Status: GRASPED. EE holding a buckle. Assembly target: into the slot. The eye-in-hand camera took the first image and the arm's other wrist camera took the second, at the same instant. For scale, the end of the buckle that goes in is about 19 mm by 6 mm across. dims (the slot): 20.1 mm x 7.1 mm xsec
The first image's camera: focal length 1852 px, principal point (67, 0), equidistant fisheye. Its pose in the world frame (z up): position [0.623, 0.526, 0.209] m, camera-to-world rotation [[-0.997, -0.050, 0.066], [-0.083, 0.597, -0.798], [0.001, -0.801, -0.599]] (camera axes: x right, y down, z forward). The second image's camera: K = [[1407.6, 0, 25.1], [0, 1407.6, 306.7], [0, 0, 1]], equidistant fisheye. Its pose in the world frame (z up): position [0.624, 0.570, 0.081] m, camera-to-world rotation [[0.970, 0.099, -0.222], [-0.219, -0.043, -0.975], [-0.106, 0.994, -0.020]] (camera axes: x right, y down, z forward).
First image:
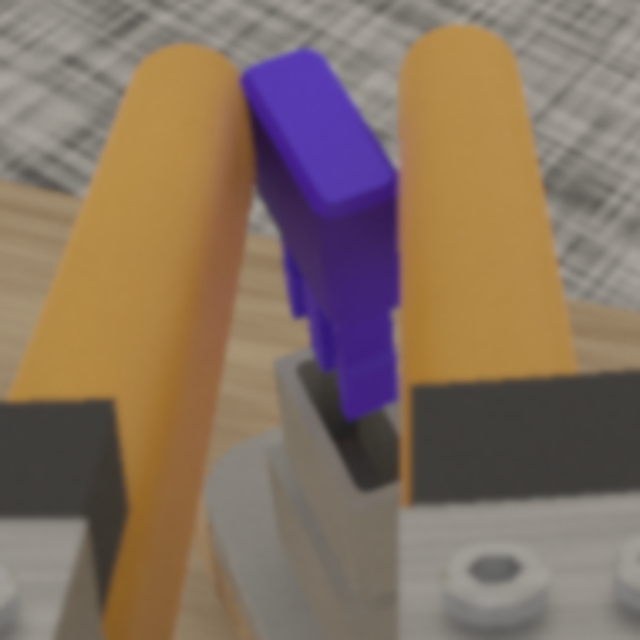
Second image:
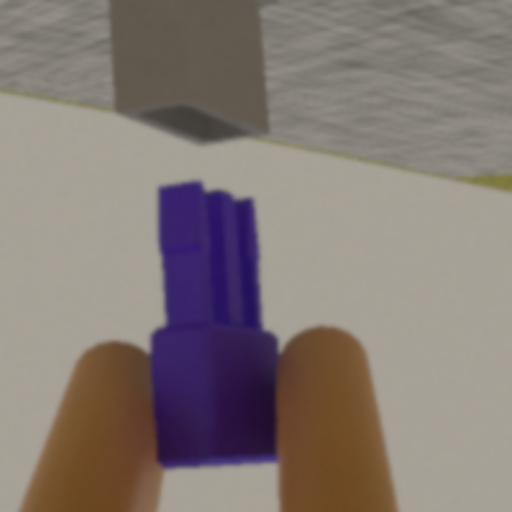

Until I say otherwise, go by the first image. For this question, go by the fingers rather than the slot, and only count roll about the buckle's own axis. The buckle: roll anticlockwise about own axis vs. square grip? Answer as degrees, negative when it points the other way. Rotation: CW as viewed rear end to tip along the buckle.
+22.6
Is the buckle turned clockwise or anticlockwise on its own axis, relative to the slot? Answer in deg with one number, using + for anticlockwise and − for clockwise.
0.0
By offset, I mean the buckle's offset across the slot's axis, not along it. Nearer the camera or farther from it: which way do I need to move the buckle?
Nearer the camera.
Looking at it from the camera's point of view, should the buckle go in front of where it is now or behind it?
front
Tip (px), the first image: (343, 354)
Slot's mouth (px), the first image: (354, 418)
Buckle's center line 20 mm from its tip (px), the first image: (329, 230)
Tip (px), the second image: (207, 192)
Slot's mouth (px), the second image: (195, 124)
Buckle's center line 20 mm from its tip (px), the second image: (217, 346)
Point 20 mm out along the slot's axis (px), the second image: (205, 277)
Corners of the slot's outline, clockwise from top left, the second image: (134, 113), (184, 104), (253, 134), (206, 142)
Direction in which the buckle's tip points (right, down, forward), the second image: [-0.05, -0.99, 0.12]
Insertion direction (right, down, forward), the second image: [-0.04, -0.99, 0.12]
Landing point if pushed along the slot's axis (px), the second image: (202, 127)
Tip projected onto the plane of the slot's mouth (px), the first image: (347, 402)
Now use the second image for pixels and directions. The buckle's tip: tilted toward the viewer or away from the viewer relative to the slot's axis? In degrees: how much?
0.2 degrees toward
